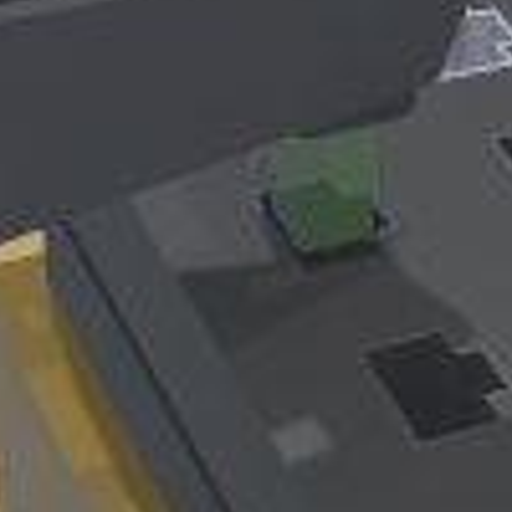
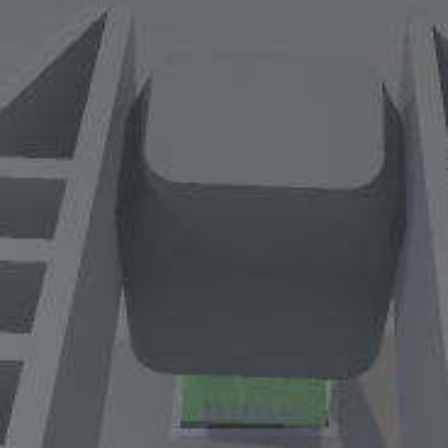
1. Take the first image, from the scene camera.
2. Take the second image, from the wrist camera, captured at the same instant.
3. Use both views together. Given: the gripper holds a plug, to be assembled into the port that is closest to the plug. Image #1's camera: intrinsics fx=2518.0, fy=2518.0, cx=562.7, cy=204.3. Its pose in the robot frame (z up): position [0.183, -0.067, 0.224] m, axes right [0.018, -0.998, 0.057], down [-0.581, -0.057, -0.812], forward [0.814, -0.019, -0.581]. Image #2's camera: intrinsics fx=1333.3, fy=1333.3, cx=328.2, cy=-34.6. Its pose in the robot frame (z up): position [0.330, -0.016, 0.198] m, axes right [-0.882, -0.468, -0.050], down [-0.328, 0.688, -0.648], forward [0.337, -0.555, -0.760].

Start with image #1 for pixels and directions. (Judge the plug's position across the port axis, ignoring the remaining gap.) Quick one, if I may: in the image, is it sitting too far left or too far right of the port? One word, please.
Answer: left

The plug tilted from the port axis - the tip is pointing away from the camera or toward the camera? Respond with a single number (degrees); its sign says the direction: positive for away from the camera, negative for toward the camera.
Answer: 6.1

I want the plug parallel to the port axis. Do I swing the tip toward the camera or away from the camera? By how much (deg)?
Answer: Toward, 6.1°
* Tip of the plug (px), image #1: (310, 204)
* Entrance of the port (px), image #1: (318, 223)
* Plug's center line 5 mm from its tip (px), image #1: (312, 161)
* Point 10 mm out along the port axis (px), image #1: (319, 128)
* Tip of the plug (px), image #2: (253, 383)
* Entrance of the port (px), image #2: (256, 386)
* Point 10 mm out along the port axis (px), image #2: (244, 332)
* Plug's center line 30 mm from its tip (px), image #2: (262, 191)
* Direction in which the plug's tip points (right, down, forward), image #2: [-0.06, 0.64, 0.76]
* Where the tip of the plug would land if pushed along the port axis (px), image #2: (256, 395)
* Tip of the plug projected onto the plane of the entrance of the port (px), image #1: (310, 226)

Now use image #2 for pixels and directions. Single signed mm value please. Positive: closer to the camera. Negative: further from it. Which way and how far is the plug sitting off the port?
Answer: 0.8

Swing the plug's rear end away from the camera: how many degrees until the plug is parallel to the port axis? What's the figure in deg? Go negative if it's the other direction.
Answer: 1.9

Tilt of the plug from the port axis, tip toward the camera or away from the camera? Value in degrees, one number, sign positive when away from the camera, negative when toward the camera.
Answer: 1.9
